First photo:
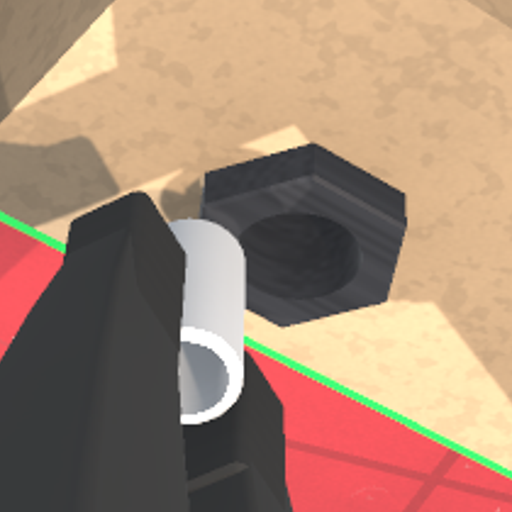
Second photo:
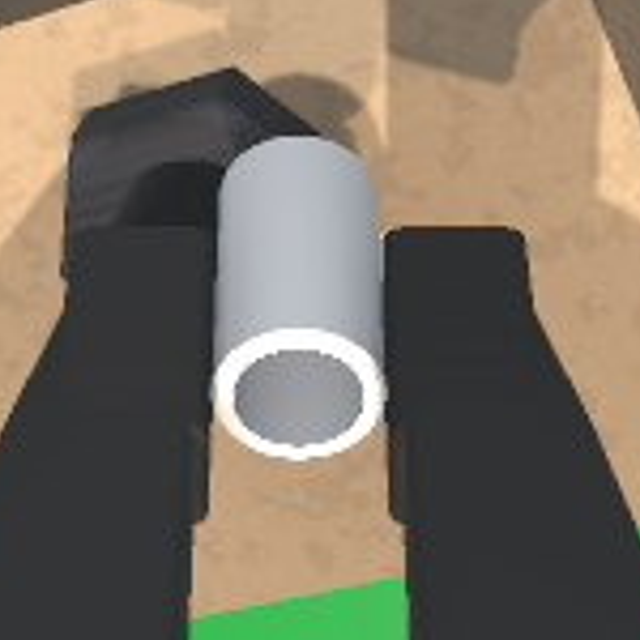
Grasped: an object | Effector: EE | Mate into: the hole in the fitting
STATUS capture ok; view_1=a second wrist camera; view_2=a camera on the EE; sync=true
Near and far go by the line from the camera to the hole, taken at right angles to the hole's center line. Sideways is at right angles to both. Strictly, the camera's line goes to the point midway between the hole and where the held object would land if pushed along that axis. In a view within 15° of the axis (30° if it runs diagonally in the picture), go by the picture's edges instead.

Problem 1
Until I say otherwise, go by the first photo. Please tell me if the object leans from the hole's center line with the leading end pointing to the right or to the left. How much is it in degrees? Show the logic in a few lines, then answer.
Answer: Leading end at (192, 264)
10 mm back along its center line: (188, 319)
If it were straight, that would be at (186, 341)
The difference has a component of 1.4 px to the right
At about 10.29 px/mm, that's 1.4 / 10.29 = 0.1 mm
Its back end leans asin(0.1 / 10) = 1° that way, so its leading end points to the left
=> Left, 1°

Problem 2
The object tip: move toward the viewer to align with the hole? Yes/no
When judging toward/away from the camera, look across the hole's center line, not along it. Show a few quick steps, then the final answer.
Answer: The first photo: leading end at (192, 264), hole at (297, 257)
The second photo: leading end at (298, 198), hole at (200, 241)
Let g be the gap along the axis, d the offset away from the first photo's camera, and s the offset to the right in the first photo
s ≈ -10.8 mm
In the first photo it looks 1.0 mm out along the axis: 0.74 g + 0.67 d + 0.03 s = 1.0
In the second photo it looks 4.5 mm across the axis (right is positive): -1.0 d - 0.09 s = 4.5
Solving: g = 5.0 mm, d = -3.5 mm
=> No

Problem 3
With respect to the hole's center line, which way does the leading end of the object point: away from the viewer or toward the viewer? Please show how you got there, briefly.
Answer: If it were straight, the object would be seen about 48° from end-on
It's seen about 32° from end-on
Its back end leans 48 - 32 = 16° toward the viewer, so its leading end points away from the viewer
=> Away
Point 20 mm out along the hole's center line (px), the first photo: (294, 411)
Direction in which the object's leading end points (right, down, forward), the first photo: [0.03, -0.46, 0.89]
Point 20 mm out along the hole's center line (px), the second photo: (115, 393)
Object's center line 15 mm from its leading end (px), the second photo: (298, 346)
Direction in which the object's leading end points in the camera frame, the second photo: [0.00, -0.54, 0.84]
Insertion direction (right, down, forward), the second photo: [0.24, -0.39, 0.89]
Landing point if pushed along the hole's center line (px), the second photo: (314, 165)
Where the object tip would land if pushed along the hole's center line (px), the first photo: (194, 229)

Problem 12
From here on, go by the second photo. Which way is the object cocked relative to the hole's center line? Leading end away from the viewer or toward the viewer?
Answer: Toward

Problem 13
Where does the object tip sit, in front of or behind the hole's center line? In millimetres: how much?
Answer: In front, 10.3 mm

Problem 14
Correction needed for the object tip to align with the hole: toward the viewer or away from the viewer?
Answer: Away
